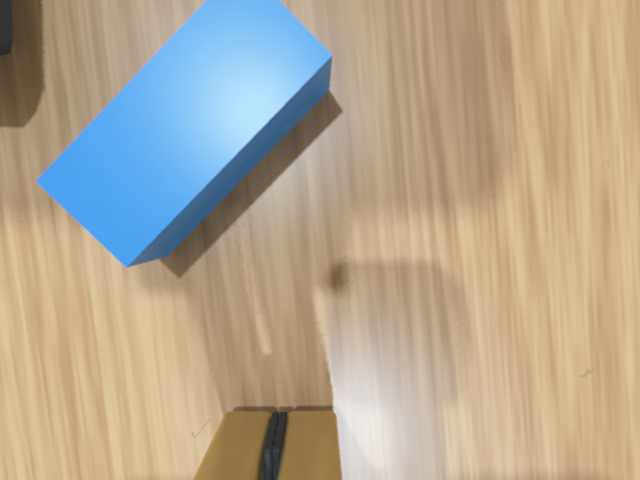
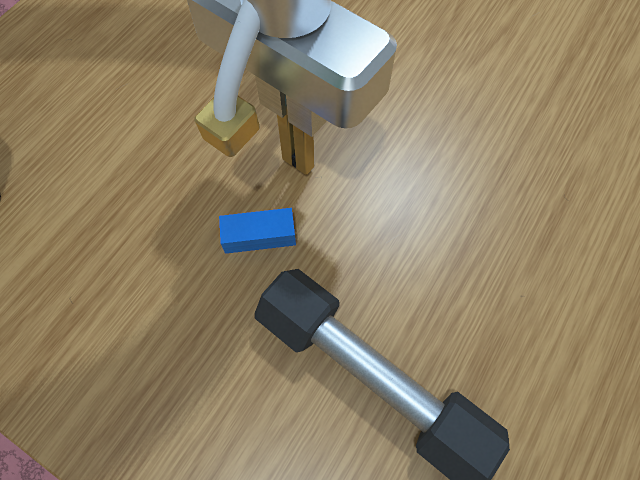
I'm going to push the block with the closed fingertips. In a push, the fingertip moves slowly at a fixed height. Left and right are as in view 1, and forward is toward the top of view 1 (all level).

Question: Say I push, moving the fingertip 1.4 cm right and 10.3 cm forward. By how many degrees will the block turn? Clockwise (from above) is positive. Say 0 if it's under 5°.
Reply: -26

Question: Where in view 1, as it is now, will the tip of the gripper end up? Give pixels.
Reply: (338, 5)

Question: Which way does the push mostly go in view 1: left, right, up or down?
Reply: up

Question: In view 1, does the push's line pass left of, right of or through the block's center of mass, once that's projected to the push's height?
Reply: Right of it

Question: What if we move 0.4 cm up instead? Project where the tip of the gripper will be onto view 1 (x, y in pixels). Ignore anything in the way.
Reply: (278, 445)

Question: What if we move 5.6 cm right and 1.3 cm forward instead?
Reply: (508, 385)

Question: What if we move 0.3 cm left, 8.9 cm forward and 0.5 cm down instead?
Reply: (268, 76)
